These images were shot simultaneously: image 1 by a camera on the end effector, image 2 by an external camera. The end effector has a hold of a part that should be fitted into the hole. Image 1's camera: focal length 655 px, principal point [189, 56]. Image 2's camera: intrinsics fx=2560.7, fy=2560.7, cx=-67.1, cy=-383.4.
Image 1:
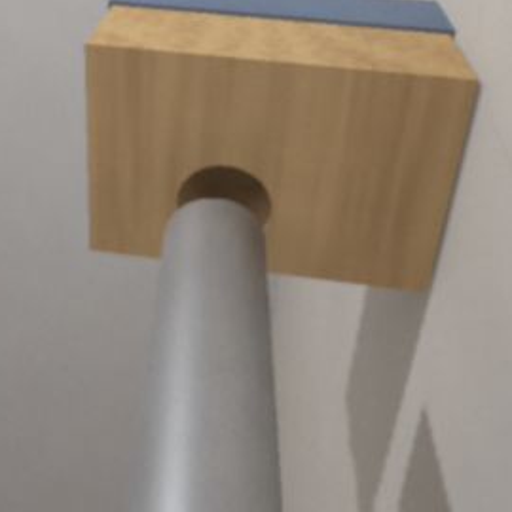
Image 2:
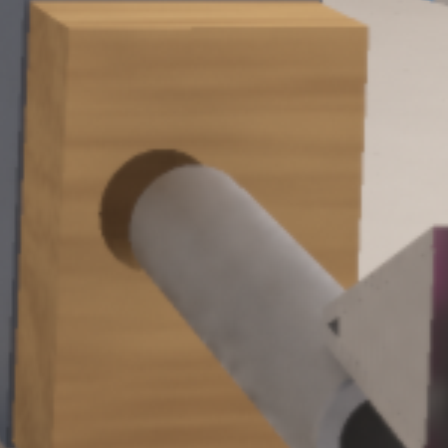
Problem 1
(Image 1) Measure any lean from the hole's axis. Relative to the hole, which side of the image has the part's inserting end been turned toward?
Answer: Left
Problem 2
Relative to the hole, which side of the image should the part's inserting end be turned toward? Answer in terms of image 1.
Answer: Right
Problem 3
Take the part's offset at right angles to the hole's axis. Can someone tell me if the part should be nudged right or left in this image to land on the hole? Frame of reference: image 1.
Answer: It should be nudged right.
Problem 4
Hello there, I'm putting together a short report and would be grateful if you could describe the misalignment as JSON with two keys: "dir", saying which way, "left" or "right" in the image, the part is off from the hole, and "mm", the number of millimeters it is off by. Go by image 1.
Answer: {"dir": "left", "mm": 1.0}
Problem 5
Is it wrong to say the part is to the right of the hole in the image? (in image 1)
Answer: Yes
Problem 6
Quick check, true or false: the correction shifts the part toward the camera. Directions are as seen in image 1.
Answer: False
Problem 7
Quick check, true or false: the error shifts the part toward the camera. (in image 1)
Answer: True
